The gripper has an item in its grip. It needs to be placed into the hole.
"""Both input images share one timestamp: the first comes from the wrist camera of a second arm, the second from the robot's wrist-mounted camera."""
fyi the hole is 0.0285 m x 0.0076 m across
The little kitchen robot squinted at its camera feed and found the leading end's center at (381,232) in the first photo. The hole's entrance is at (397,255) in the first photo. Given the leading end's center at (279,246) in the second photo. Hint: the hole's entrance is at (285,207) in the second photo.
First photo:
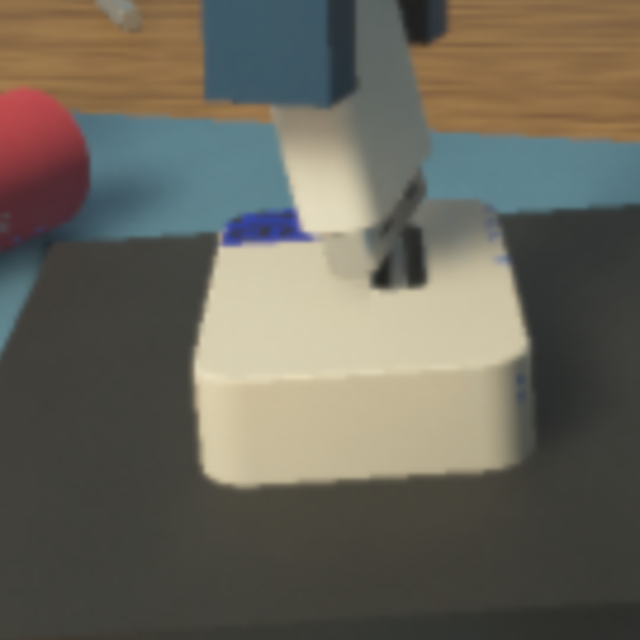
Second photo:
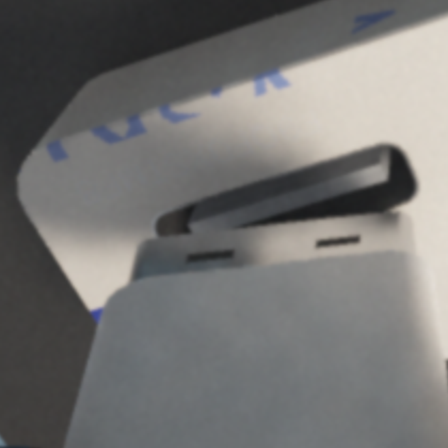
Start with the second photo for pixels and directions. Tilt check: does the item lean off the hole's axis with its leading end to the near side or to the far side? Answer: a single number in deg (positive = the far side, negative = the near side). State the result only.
-5.2

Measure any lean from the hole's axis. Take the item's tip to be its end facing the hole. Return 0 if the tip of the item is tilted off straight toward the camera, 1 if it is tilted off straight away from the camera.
0

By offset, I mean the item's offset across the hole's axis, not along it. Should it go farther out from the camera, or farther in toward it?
Farther in toward the camera, 2.2 mm.

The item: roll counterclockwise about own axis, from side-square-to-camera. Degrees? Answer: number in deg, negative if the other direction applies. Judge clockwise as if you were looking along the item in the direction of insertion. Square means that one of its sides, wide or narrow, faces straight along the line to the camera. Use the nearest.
+7.2

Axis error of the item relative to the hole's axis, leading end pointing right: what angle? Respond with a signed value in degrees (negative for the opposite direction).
-9.1

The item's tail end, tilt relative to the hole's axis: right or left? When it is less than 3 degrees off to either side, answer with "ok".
right

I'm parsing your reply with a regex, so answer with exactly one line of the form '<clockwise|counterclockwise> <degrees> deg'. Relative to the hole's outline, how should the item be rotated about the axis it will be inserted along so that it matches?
counterclockwise 19.7 deg

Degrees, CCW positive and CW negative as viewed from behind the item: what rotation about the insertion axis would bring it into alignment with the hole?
19.7°
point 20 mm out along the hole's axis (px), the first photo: (387,120)
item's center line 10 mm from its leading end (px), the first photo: (365,169)
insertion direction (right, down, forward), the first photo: [0.07, 0.98, 0.16]
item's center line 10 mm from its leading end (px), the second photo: (273,335)
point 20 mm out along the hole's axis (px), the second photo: (240,372)
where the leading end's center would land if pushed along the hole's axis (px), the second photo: (285,224)
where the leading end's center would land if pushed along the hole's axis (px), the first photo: (382,254)
